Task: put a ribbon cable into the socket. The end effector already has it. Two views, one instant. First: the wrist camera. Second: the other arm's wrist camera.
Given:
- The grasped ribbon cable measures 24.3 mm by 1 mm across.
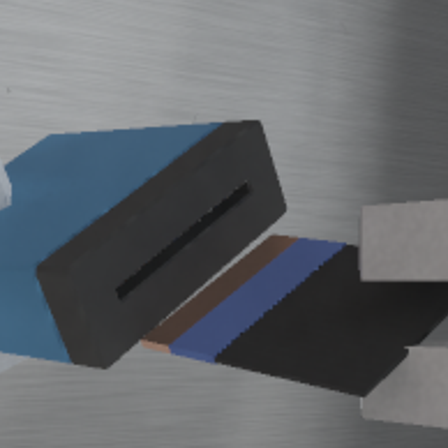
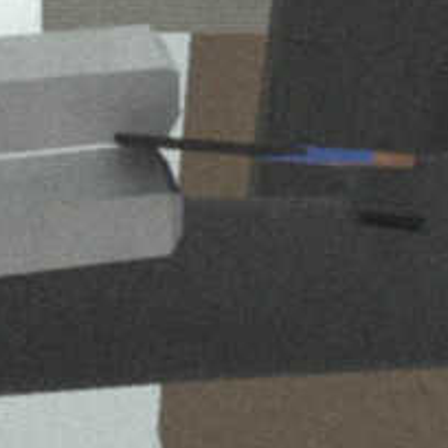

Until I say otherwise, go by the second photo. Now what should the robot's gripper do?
Swing the ribbon cable's back end 4° toward the bottom of the picture, pivoting on its leading end. Shift the ribbon cable 6 mm toward the bottom of the picture and 1 mm further from the camera. Then push it straight in.

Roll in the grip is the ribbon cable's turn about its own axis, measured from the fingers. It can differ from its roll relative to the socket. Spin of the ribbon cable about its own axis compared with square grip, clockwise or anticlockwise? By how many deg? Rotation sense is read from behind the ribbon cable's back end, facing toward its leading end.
anticlockwise, 29°
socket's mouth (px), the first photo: (187, 238)
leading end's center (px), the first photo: (210, 288)
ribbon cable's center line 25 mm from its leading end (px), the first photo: (414, 323)
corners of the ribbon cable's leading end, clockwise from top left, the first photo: (140, 339), (271, 234), (273, 241), (143, 346)
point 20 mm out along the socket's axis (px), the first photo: (344, 243)
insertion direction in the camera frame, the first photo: [-0.61, -0.07, 0.79]
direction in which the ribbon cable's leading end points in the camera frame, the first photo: [-0.61, -0.15, 0.78]
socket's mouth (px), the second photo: (385, 221)
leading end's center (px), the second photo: (374, 161)
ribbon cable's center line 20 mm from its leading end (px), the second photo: (181, 144)
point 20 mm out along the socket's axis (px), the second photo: (192, 220)
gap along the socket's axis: 1 mm
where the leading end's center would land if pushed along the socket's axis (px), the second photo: (387, 161)
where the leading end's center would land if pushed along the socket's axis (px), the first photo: (200, 287)

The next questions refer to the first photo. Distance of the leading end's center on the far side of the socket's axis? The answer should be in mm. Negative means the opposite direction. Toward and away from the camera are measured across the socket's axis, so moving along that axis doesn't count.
3

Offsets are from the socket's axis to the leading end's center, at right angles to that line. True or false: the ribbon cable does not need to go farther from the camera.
True

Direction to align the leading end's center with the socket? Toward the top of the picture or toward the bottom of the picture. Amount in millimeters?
up, 6 mm

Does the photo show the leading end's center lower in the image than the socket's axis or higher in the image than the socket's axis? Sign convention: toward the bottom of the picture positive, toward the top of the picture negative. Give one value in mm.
6
